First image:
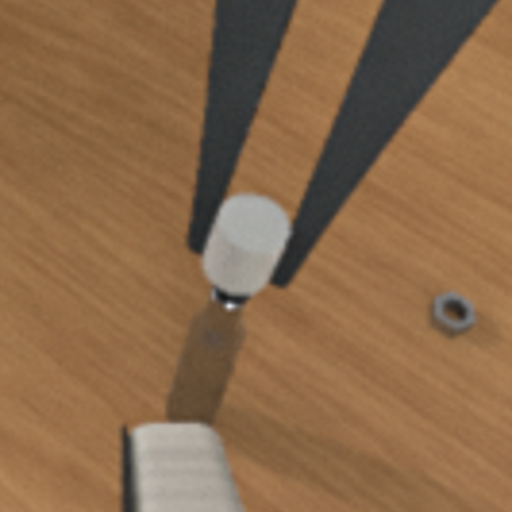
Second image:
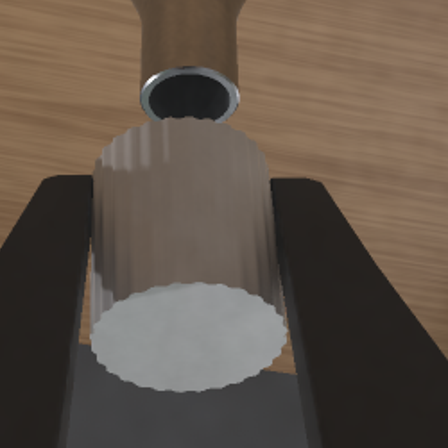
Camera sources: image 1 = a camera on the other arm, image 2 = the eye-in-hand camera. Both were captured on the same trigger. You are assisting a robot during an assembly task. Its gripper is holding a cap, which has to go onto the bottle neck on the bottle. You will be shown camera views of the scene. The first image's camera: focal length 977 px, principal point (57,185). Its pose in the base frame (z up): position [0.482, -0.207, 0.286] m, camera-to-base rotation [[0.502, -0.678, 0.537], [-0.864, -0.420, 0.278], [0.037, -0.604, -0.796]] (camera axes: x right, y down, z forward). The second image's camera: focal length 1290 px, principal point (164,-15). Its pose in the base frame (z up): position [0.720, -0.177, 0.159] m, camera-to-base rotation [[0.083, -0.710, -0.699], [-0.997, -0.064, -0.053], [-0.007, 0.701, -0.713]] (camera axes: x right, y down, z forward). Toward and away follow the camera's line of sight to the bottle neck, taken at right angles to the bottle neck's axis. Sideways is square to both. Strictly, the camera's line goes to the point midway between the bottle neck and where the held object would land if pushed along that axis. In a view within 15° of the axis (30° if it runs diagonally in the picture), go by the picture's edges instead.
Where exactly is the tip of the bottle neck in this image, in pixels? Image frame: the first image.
(231,290)
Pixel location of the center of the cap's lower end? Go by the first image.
(236,266)
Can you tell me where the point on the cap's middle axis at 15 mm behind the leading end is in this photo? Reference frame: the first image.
(250,230)
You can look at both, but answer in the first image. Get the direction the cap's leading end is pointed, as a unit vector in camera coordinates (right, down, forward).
[-0.09, 0.62, 0.78]
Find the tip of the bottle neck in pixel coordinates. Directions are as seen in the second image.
(189,100)
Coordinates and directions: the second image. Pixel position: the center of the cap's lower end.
(180,175)
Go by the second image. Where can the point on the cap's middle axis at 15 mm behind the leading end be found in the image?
(187,308)
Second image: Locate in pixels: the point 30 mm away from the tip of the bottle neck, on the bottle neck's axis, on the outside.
(191,367)
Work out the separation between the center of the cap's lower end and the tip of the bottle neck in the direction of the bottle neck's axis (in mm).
10 mm
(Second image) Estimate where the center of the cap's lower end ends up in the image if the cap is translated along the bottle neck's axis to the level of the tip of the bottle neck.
(180,97)
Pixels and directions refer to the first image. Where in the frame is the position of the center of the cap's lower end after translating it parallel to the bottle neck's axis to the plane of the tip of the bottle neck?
(228,287)
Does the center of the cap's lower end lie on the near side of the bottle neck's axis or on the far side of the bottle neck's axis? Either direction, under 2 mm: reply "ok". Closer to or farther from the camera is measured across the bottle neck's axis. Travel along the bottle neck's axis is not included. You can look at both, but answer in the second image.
ok
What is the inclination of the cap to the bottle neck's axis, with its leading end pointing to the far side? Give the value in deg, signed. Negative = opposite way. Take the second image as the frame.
2
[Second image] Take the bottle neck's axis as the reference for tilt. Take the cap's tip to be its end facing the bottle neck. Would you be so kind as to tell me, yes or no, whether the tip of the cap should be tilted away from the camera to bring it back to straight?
No
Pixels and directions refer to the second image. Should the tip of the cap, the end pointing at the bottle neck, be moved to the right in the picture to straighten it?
Yes
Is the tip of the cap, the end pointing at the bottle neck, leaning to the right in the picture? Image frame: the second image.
No
